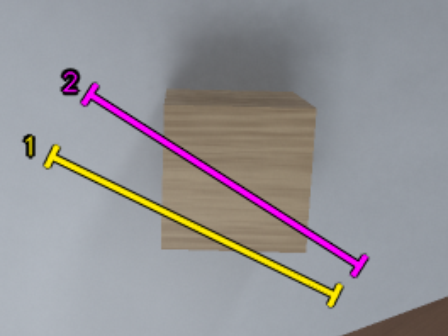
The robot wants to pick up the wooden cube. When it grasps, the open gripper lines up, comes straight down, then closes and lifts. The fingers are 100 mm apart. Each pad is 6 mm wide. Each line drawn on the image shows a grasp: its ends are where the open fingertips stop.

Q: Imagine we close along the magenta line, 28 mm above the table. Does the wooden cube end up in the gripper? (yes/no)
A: yes
